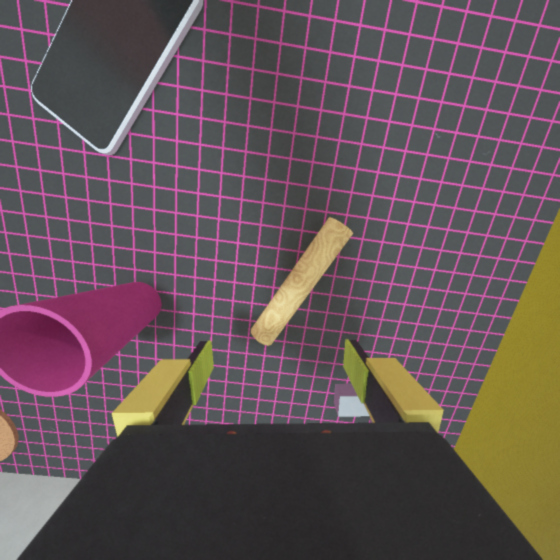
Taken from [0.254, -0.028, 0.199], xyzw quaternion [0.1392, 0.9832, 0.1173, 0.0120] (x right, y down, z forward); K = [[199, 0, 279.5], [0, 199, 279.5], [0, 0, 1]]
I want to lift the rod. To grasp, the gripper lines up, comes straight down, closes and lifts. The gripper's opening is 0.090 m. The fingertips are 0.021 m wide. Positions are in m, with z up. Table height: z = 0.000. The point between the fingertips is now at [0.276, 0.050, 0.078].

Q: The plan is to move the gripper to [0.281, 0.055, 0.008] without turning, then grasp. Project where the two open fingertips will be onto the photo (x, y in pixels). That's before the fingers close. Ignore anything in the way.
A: [231, 319] and [318, 318]

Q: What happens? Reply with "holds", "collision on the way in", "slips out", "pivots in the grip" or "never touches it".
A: holds
